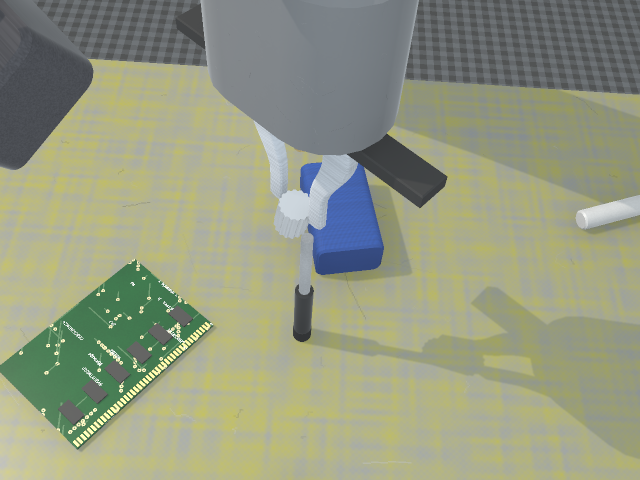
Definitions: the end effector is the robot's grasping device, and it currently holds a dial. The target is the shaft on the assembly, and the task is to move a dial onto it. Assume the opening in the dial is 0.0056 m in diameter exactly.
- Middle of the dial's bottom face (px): (290, 223)
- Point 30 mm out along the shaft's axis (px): (309, 193)
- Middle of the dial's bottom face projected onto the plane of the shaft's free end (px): (290, 225)
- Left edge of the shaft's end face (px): (300, 237)

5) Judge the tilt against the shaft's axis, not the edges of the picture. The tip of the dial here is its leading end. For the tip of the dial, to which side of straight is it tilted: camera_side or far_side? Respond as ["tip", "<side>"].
["tip", "far_side"]

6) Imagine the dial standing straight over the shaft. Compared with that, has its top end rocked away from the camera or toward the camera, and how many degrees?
Toward the camera, 8 degrees.
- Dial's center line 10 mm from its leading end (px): (293, 212)

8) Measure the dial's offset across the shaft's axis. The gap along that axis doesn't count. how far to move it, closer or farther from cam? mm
closer, 6.0 mm

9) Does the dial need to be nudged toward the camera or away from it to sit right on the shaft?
Toward it
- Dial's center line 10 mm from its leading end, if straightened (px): (290, 209)
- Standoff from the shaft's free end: 1.6 mm
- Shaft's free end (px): (307, 237)
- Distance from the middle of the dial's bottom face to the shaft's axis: 9.5 mm
